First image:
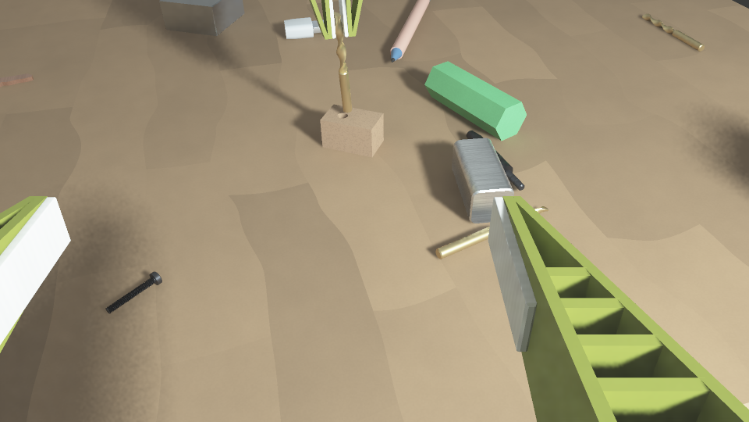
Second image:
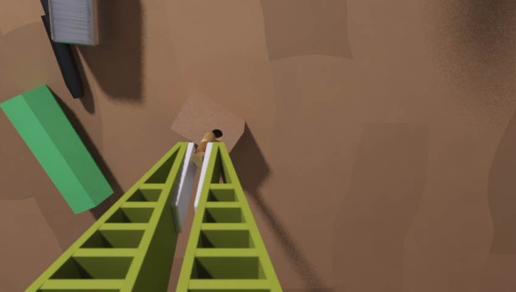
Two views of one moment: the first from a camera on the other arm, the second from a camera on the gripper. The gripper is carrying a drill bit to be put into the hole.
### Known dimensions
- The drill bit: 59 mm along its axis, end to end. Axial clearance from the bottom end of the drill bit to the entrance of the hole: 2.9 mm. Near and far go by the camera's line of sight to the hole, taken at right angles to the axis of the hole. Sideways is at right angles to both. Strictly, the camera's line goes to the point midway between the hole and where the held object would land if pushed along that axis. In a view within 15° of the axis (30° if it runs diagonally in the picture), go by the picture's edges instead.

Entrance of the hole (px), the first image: (342, 115)
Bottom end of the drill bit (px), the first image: (347, 110)
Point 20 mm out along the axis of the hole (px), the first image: (340, 81)
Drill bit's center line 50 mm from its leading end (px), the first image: (338, 30)
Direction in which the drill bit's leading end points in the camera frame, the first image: [0.05, 0.60, 0.80]
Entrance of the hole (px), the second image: (216, 134)
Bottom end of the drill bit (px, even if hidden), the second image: (210, 137)
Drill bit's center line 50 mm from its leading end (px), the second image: (200, 156)
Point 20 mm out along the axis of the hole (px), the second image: (211, 151)
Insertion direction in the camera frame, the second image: [0.00, -0.37, 0.93]
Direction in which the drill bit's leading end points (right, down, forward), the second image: [-0.07, -0.15, 0.99]
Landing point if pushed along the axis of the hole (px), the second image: (210, 134)
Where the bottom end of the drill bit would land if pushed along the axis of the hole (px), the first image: (347, 114)
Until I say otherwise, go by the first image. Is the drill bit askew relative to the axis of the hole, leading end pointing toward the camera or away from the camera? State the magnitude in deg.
Away, 14°
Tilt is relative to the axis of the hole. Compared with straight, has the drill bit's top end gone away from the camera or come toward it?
Toward
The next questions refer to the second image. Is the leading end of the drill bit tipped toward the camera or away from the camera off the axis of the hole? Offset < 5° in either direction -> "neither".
Away
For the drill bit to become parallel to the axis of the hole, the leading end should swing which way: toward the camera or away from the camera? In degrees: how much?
Toward, 14°
